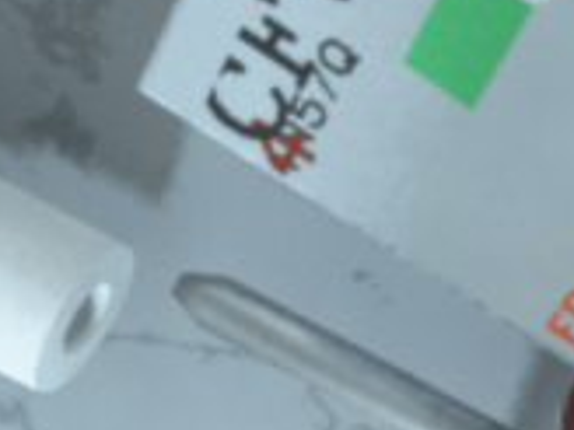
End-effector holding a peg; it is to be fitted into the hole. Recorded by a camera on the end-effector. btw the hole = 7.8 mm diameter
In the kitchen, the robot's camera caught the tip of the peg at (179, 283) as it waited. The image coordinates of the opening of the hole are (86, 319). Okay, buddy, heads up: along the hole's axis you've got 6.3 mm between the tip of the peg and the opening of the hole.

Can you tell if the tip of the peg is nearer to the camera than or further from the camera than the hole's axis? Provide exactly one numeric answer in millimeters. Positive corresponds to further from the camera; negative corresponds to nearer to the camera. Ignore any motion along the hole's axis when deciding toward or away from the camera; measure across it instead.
0.7

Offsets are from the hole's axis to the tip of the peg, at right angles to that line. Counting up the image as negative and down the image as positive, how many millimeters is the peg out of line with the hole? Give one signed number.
-8.6 mm

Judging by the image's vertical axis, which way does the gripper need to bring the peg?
Down
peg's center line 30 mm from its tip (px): (410, 406)
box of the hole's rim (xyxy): [66, 289, 106, 349]
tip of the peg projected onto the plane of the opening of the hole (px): (126, 255)
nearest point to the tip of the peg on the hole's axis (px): (140, 346)
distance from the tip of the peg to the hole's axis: 8.6 mm
